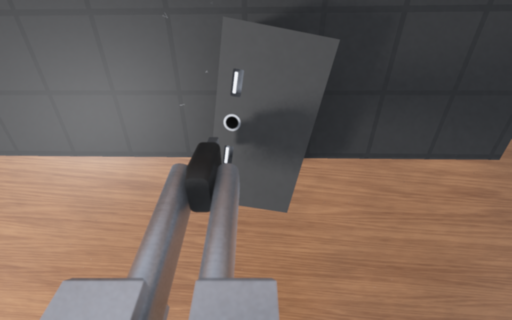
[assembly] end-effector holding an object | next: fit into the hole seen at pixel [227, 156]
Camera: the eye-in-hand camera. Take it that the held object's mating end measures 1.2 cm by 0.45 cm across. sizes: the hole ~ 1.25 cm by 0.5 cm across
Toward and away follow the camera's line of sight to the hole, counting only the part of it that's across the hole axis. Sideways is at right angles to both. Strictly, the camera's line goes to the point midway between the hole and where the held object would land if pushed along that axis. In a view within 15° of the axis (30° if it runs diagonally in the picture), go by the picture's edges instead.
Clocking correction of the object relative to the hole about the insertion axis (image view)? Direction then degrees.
CW 10 deg
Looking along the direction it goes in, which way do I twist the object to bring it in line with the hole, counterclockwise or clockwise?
Twist it 10° clockwise.
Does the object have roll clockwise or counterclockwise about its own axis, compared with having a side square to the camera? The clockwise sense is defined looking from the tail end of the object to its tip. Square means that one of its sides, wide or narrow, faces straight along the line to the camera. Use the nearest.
Counterclockwise
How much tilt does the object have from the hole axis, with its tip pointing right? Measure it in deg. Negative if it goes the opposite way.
-3
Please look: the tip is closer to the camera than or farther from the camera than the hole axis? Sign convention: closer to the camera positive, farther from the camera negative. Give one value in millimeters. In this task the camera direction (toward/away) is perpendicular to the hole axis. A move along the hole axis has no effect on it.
8
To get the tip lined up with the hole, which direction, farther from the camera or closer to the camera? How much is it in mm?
Farther, 8 mm
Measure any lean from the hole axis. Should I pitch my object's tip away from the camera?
Yes.
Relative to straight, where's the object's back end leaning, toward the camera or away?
It's leaning away from the camera.
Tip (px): (214, 148)
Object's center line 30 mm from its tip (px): (202, 185)
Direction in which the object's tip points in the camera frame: [0.00, -0.52, 0.85]
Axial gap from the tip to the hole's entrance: 13 mm
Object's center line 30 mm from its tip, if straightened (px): (199, 180)
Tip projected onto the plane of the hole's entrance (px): (219, 138)
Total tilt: 5 deg
